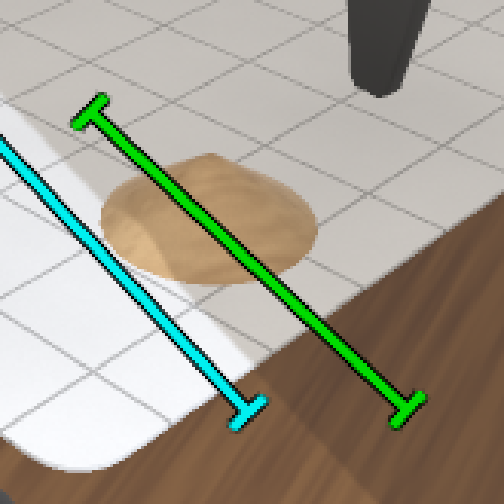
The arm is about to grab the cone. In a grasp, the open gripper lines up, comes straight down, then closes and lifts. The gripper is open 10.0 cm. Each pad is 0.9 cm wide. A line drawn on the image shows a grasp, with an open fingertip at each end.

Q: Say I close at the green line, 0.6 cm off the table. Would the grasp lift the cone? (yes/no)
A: no
